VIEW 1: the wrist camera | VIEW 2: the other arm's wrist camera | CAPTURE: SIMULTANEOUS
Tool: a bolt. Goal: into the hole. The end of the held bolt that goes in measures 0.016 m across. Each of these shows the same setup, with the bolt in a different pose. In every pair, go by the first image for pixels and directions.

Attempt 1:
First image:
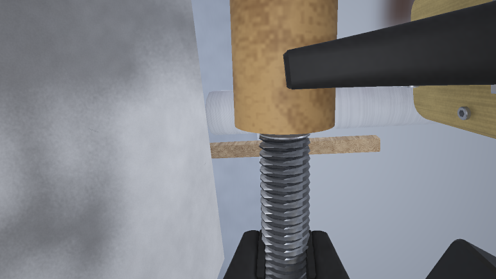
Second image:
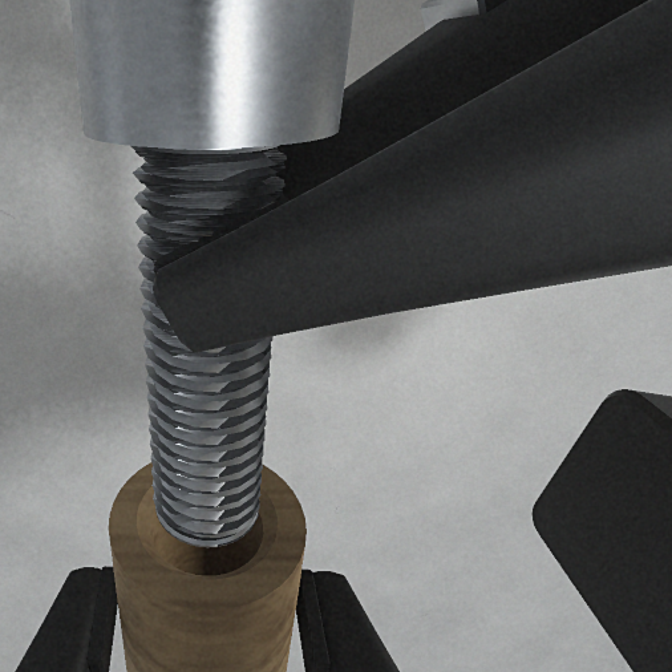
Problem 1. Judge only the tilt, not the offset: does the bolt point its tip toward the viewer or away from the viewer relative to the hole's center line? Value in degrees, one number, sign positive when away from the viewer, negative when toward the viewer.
0

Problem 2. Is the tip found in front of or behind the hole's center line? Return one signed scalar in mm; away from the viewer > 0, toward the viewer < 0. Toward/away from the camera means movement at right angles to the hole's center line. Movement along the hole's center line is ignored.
0.0

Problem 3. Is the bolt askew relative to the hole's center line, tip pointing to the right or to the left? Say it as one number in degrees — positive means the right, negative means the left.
0

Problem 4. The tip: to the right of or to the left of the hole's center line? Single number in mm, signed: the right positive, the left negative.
0.0
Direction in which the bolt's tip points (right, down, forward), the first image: [-0.01, -0.99, -0.16]

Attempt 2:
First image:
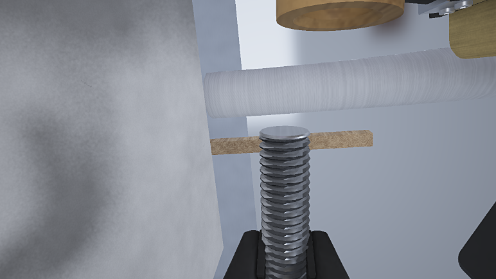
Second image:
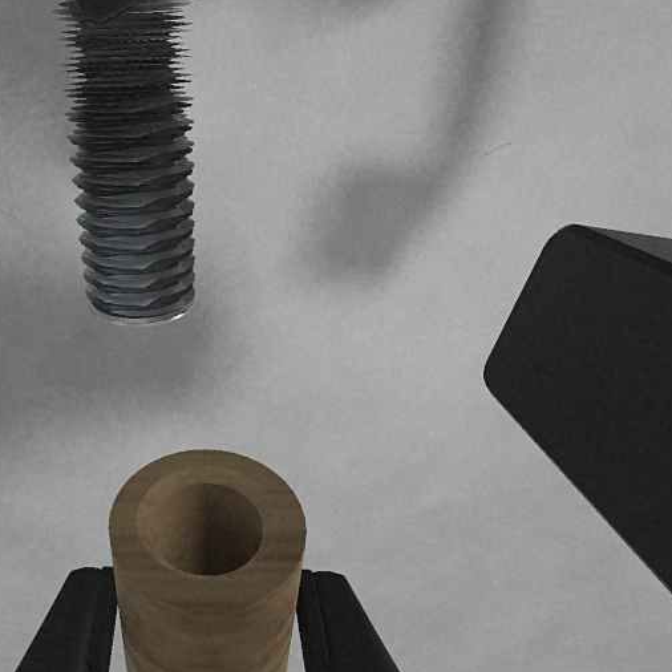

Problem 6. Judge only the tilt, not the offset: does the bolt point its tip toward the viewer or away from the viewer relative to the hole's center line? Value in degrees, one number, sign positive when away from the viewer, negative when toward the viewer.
0

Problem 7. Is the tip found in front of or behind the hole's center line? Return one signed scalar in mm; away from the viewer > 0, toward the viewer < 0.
7.5

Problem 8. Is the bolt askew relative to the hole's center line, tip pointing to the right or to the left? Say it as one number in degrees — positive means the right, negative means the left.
0

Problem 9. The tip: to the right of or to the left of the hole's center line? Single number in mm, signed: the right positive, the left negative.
-13.8
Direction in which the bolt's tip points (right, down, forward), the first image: [-0.01, -0.99, -0.16]

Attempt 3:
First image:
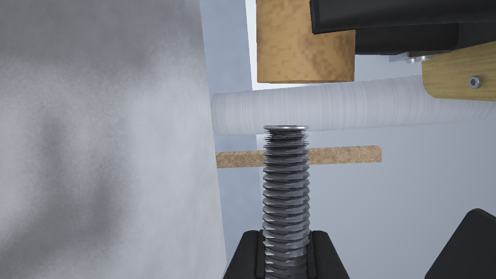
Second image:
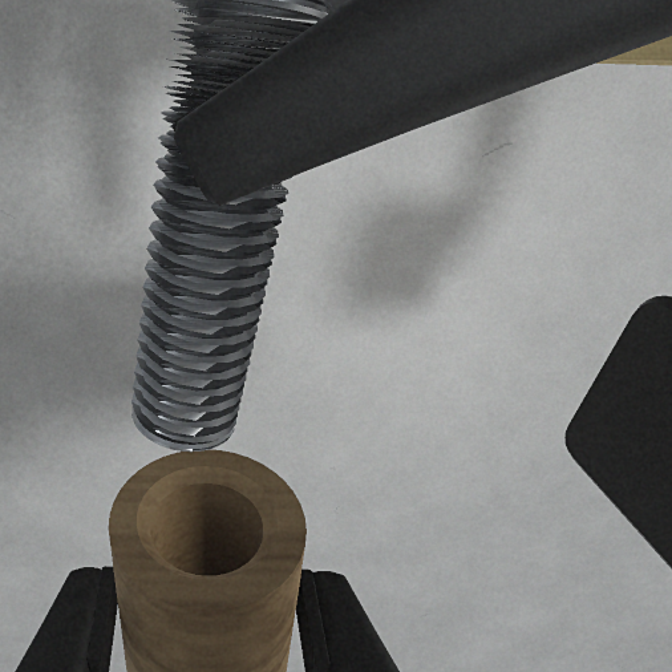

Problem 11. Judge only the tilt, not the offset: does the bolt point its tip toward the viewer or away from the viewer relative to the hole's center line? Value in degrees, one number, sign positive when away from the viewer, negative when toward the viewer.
8

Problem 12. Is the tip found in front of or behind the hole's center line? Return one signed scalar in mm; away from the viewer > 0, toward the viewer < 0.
3.2

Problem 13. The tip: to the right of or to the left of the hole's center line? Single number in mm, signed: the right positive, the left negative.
-5.9
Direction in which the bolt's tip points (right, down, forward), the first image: [0.01, -1.00, 0.04]
